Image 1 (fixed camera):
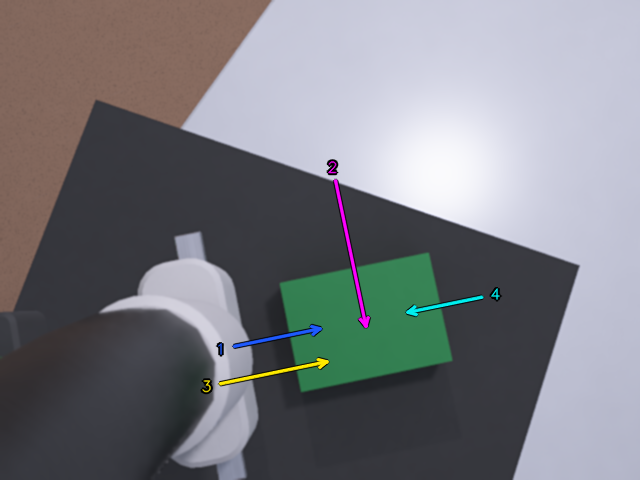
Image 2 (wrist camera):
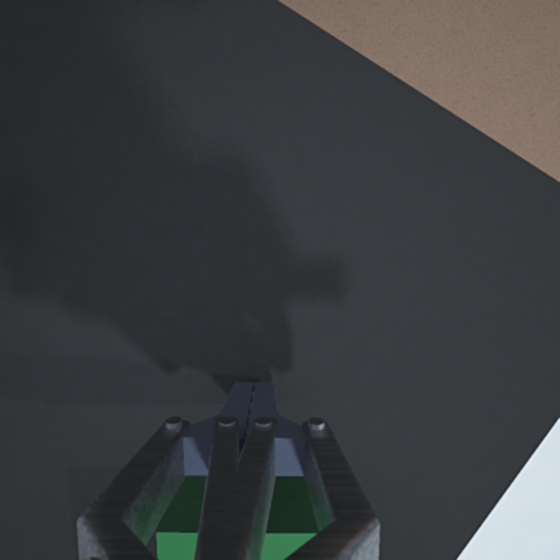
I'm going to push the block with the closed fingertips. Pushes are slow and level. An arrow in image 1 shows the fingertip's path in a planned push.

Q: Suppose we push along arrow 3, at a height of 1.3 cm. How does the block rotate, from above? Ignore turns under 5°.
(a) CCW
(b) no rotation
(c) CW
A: a
